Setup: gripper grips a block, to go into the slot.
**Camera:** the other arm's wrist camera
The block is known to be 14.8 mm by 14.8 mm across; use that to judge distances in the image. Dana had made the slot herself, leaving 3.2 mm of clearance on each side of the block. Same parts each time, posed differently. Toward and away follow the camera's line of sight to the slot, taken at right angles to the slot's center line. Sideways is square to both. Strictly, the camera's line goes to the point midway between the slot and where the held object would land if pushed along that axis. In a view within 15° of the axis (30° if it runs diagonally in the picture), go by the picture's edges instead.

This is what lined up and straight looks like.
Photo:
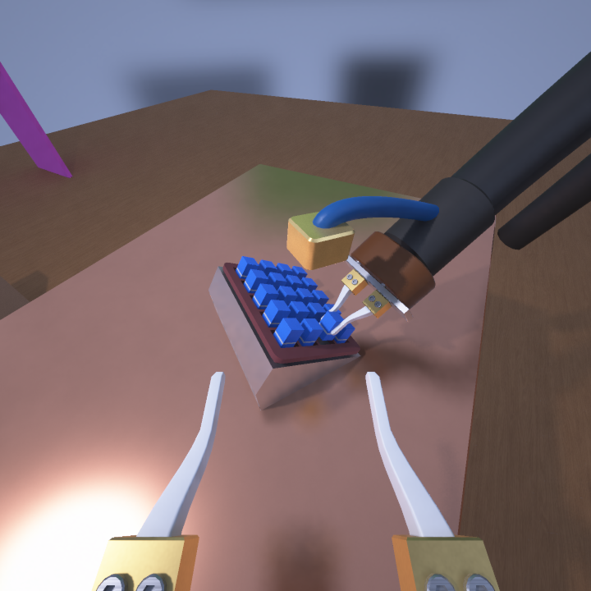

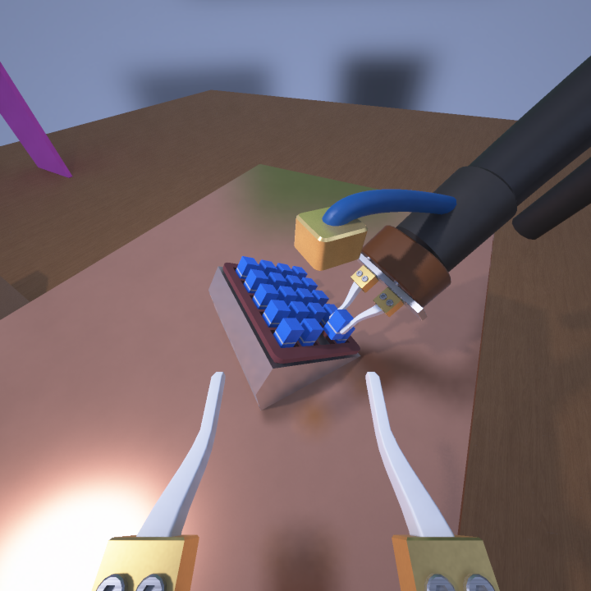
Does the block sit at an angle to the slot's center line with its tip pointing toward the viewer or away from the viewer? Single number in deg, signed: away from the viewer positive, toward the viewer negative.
2
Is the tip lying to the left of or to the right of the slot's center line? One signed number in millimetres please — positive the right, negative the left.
6.1
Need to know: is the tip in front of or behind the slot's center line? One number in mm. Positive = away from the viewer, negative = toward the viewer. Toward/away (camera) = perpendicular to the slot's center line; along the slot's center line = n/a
-3.9
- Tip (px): (332, 333)
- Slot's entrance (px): (322, 336)

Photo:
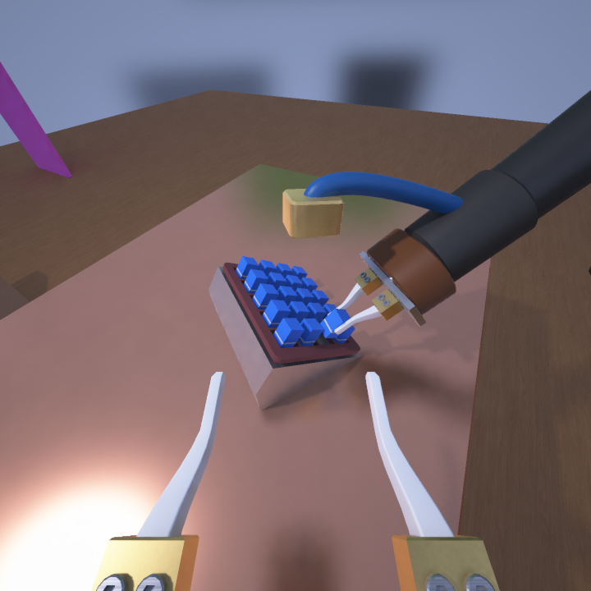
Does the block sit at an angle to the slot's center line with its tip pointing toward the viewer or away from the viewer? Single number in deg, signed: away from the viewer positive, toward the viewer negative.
5
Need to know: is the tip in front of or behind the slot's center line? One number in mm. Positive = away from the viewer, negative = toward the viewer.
-9.6
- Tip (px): (327, 331)
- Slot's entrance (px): (322, 336)

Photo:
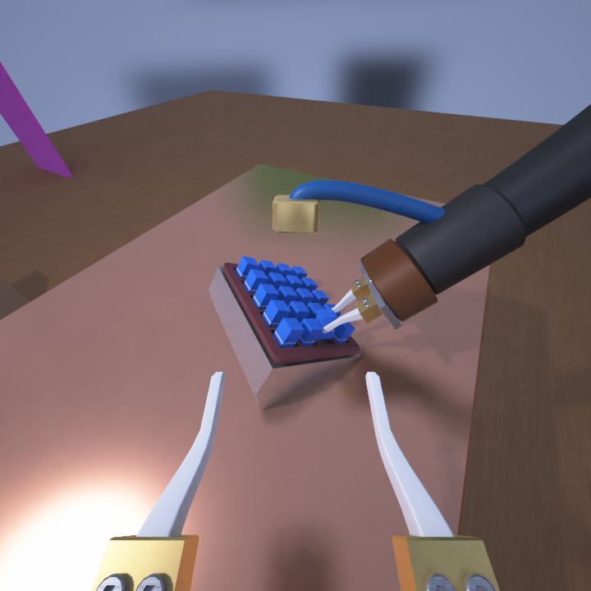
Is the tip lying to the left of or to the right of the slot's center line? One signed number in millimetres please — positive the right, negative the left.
-0.8
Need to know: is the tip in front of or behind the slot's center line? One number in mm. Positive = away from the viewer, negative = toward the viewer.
-2.6
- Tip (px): (322, 334)
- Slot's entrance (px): (322, 336)

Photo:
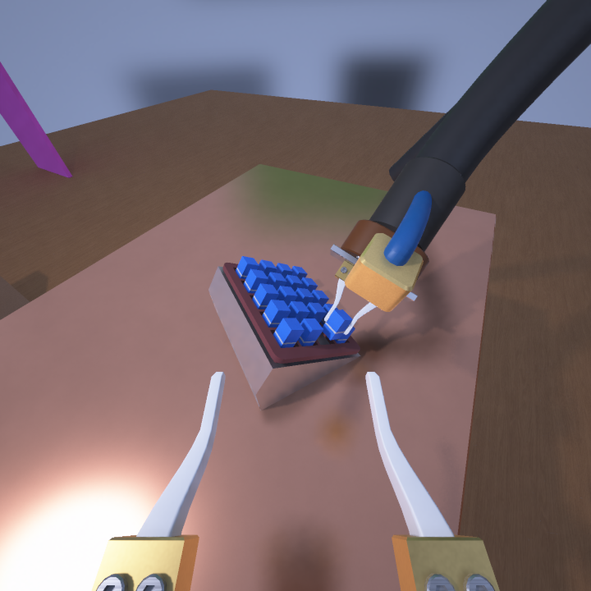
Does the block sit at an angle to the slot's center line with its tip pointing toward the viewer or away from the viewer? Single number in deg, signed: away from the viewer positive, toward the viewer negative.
-1
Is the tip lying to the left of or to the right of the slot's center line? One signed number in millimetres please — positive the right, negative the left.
4.8
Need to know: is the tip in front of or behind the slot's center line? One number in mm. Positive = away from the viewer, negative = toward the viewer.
-1.8
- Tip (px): (330, 334)
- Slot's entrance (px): (322, 336)

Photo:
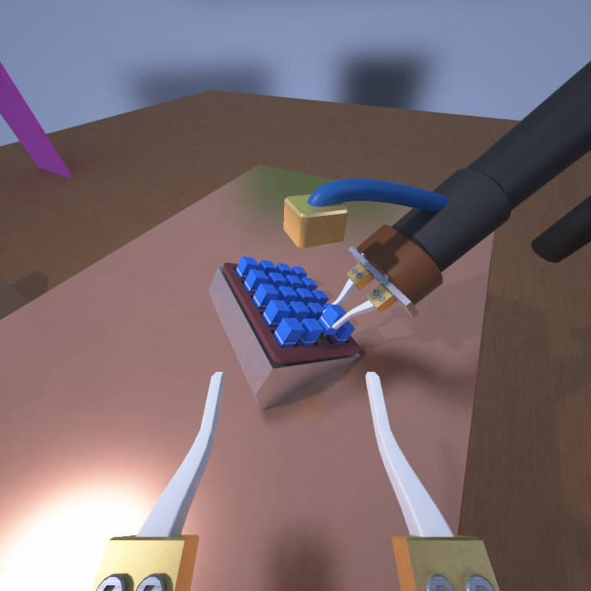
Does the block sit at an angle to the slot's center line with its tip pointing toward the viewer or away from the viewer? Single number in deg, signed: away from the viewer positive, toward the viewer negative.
0
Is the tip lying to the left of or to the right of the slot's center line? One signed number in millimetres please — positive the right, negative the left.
-1.9
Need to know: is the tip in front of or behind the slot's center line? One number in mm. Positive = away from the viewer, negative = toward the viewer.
-2.5
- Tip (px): (325, 329)
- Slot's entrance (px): (322, 336)

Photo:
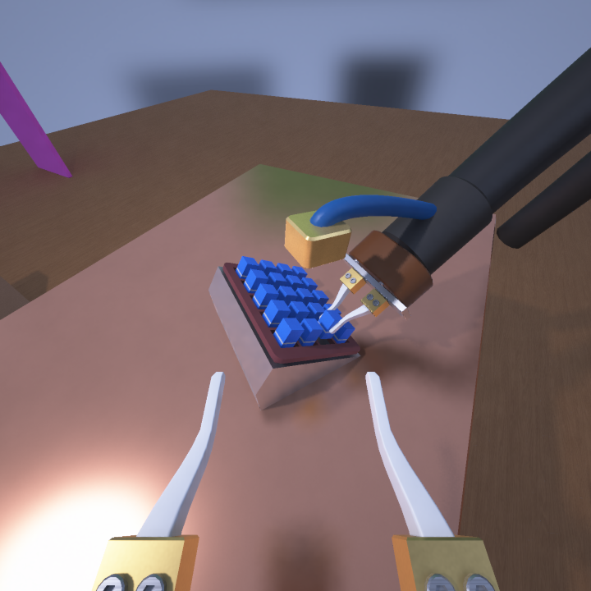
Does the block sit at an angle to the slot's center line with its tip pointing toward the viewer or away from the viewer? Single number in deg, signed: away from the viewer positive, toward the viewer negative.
0
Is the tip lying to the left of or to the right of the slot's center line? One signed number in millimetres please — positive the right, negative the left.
-2.0
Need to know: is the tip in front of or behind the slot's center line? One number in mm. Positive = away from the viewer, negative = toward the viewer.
0.9
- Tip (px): (321, 333)
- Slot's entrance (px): (322, 336)
